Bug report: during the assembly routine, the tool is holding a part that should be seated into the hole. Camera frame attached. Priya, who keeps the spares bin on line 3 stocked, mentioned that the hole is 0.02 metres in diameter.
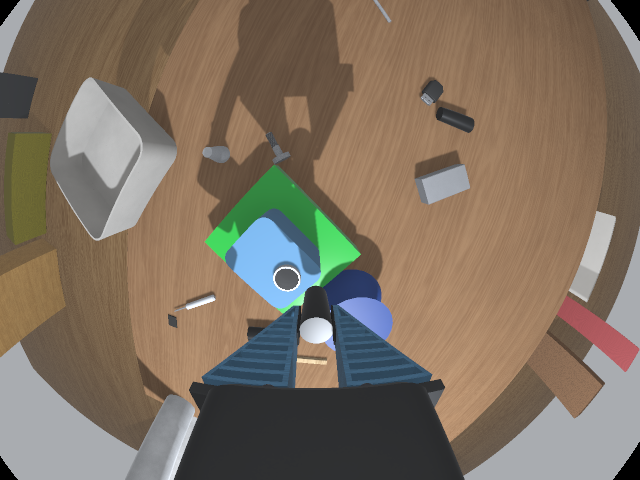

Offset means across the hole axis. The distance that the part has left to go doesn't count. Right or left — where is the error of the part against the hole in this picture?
Right

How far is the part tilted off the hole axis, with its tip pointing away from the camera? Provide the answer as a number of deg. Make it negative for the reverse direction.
0.0

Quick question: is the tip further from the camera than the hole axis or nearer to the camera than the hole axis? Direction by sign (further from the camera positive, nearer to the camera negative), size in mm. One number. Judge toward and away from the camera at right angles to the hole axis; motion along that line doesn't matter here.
+3.2

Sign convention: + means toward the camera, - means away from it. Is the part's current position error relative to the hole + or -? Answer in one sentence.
The error is -.
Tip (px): [315, 295]
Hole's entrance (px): [286, 279]
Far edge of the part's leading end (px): [314, 304]
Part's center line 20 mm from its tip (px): [315, 309]
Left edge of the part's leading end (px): [304, 294]
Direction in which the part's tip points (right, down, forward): [-0.01, -0.28, 0.96]
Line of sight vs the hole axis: 26.1°
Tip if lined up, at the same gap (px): [284, 288]
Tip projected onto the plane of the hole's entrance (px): [315, 286]
